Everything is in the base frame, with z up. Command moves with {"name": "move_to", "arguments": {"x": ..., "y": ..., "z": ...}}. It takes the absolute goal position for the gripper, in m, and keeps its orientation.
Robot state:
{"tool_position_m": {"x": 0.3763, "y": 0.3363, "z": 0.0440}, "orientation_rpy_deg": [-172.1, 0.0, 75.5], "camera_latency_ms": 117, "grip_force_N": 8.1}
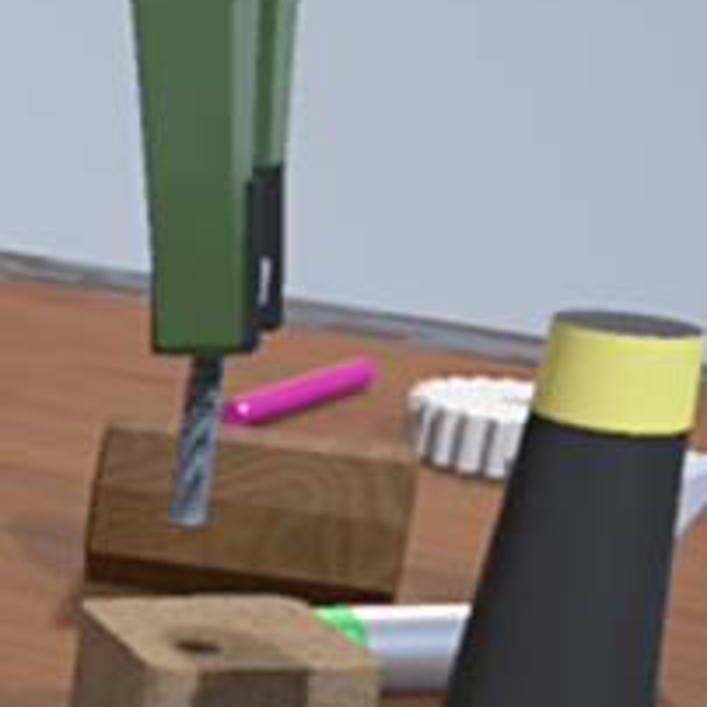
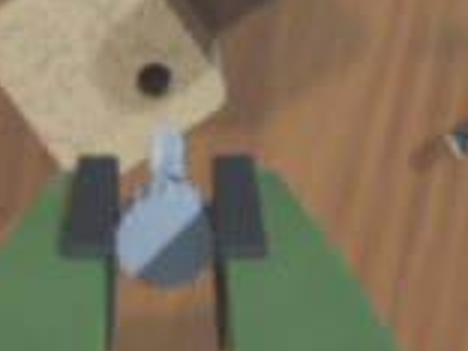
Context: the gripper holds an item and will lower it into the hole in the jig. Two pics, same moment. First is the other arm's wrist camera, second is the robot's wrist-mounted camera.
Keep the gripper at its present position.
{"name": "move_to", "arguments": {"x": 0.3763, "y": 0.3363, "z": 0.0440}}
